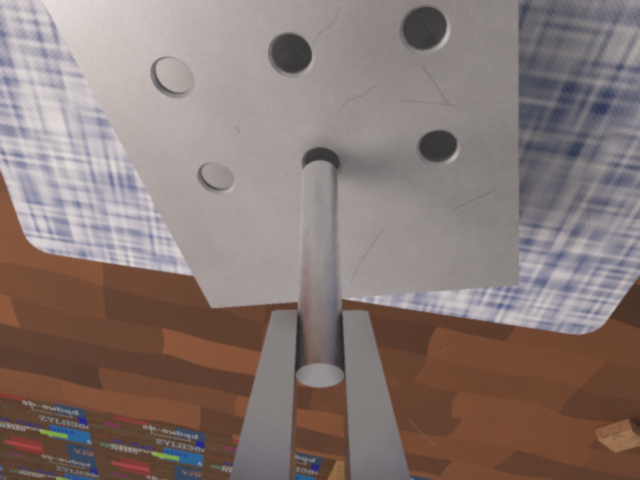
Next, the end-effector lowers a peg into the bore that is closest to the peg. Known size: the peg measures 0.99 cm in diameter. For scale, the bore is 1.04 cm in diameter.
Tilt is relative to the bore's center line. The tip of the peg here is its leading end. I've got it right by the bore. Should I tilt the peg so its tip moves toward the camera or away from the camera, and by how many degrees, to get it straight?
Tip away from the camera, 3.8°
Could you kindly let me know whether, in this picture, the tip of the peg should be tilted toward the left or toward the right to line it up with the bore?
The tip should be tilted toward the right.
